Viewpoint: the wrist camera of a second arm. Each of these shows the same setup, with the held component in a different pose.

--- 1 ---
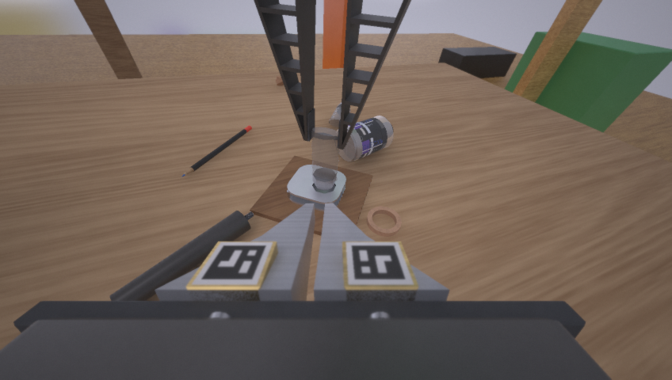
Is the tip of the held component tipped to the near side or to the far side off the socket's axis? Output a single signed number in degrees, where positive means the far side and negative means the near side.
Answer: 0

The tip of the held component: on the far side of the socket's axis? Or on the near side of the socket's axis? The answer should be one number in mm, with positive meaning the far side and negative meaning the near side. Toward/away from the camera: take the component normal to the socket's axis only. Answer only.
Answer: 0.0

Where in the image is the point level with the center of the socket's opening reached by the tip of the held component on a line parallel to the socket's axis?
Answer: (324, 185)

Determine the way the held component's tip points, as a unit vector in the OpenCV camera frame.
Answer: [-0.06, 0.72, 0.69]

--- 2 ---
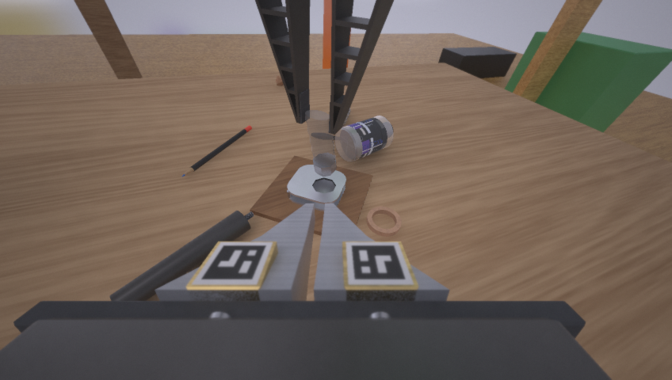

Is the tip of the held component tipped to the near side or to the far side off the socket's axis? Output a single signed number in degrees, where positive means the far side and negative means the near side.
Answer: 4

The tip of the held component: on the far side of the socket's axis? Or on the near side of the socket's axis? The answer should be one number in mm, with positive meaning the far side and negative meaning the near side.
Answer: 4.8

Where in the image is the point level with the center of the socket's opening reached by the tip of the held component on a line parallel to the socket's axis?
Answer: (325, 182)

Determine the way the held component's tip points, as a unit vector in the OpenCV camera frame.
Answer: [0.08, 0.67, 0.74]

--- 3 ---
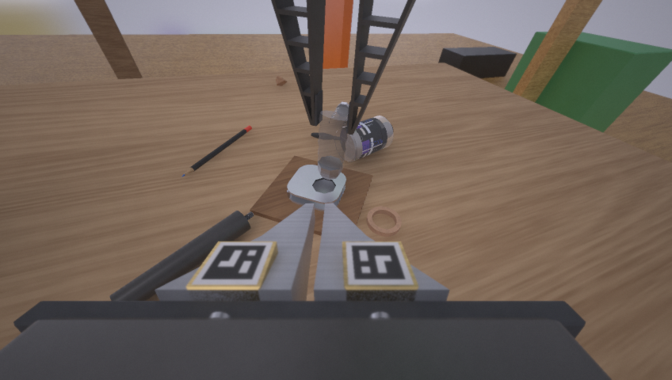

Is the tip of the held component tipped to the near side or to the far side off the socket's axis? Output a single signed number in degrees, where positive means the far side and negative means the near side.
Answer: 1

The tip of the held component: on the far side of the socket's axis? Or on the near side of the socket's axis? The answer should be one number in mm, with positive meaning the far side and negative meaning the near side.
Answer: -1.7

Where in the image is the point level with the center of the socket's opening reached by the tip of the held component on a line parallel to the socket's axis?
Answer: (328, 186)

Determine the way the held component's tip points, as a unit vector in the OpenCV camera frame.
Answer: [-0.09, 0.71, 0.69]

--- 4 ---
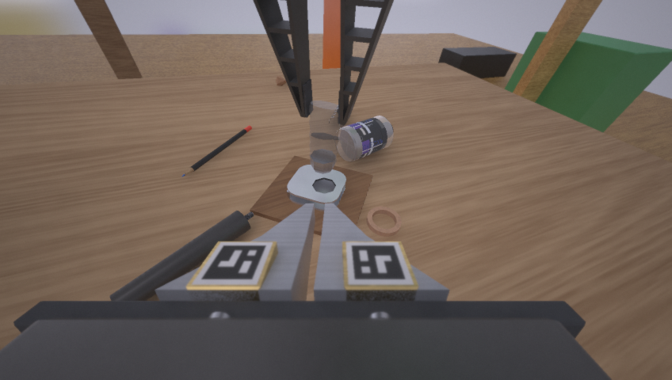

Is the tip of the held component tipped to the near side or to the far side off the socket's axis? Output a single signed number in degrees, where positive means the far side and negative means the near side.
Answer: 1

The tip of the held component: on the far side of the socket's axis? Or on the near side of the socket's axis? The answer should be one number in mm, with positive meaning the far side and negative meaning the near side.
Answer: -4.5

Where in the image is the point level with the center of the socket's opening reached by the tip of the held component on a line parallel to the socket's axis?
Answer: (322, 188)

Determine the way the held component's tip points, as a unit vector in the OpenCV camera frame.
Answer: [-0.08, 0.72, 0.69]

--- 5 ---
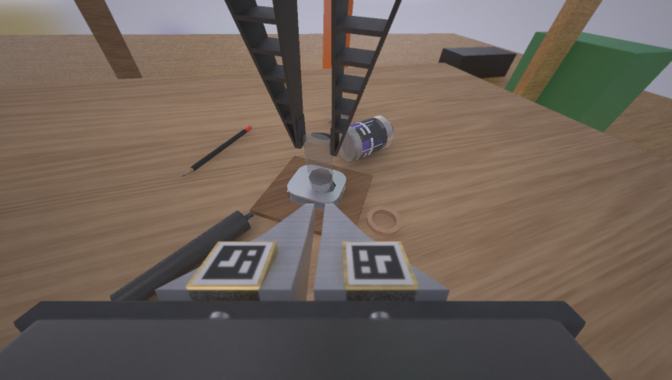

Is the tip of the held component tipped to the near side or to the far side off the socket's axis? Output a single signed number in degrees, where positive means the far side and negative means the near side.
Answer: 9

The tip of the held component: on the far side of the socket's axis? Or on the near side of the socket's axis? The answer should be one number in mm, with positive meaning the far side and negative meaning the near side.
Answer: -1.7

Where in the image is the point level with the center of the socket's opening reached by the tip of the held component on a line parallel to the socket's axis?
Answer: (321, 186)

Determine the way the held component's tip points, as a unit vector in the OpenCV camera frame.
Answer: [0.01, 0.60, 0.80]

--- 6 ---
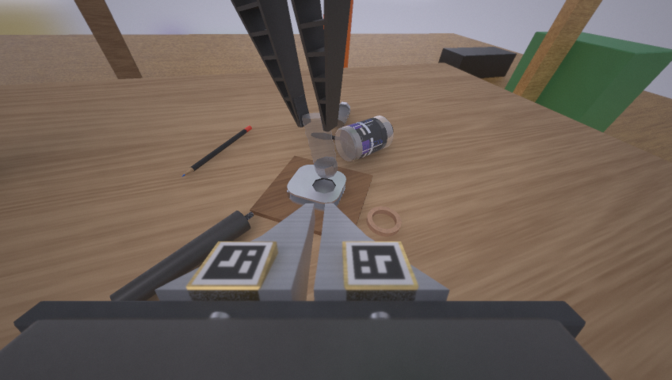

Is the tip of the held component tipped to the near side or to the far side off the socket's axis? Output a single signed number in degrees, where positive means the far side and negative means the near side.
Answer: -5

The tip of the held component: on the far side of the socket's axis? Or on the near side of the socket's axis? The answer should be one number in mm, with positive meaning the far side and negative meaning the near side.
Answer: 7.2

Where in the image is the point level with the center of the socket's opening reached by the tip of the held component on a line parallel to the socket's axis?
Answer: (327, 181)

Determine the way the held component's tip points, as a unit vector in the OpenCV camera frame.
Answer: [0.16, 0.77, 0.61]
